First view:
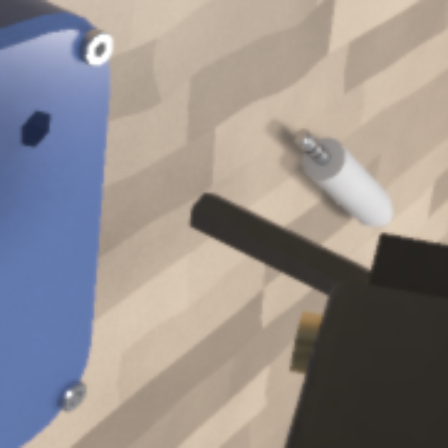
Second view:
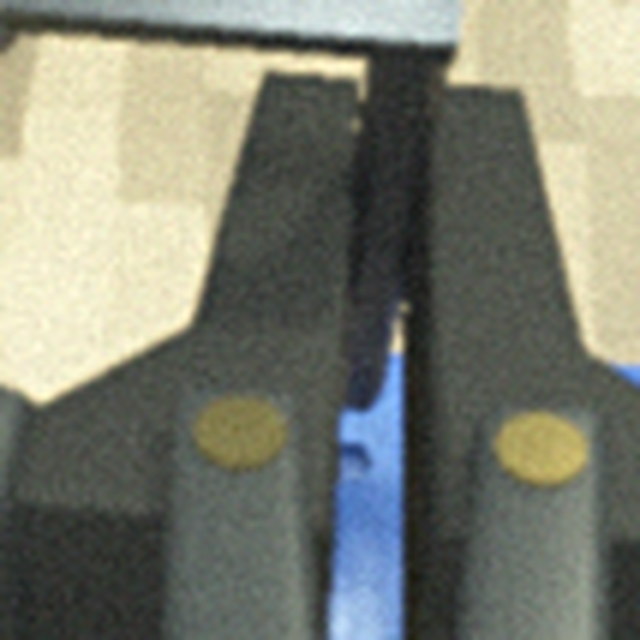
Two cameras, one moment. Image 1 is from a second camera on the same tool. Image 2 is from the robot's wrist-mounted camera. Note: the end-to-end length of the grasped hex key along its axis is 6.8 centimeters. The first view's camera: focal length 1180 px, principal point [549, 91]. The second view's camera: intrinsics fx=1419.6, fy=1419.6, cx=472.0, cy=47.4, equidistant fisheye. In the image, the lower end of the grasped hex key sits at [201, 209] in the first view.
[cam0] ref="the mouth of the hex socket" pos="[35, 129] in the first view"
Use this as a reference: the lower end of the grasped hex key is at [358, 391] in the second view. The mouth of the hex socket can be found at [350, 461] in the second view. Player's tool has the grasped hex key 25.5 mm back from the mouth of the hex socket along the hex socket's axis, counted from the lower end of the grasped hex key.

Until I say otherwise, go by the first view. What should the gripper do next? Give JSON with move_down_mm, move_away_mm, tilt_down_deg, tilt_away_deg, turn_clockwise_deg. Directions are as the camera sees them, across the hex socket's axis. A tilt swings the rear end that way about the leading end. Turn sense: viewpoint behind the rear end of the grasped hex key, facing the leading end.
{"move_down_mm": 0.1, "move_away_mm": 0.0, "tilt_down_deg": 0, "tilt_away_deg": 0, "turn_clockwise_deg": 0}
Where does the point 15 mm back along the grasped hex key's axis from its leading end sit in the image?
[306, 261]
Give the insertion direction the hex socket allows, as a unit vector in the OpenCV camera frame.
[-0.88, -0.36, 0.29]
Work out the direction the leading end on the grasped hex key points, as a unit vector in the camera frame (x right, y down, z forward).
[-0.88, -0.37, 0.29]
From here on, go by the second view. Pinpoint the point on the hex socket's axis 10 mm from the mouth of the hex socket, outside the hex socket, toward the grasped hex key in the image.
[353, 436]
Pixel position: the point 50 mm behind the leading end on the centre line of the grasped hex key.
[394, 148]
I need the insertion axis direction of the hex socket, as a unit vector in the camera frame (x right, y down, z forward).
[-0.11, 0.53, 0.84]
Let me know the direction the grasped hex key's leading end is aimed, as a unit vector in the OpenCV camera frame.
[-0.12, 0.53, 0.84]
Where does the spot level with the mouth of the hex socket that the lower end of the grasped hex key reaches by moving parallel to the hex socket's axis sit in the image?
[349, 461]
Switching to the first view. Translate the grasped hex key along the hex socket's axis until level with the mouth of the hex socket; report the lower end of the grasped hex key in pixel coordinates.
[35, 128]
